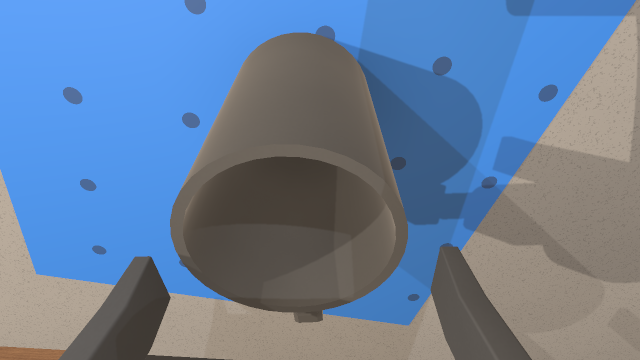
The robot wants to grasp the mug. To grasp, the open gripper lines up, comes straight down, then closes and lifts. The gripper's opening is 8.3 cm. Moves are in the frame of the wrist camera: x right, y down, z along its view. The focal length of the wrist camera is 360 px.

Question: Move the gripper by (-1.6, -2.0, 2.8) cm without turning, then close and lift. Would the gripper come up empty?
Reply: Yes.

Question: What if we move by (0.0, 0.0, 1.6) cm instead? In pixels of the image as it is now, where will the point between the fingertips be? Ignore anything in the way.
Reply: (300, 262)

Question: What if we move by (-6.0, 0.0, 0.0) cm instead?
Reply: (101, 274)

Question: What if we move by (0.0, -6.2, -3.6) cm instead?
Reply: (286, 15)

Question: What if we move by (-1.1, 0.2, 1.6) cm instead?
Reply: (267, 266)

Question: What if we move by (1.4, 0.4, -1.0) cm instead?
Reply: (347, 299)

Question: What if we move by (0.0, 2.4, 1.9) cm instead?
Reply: (301, 329)

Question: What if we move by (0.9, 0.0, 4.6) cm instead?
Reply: (325, 246)
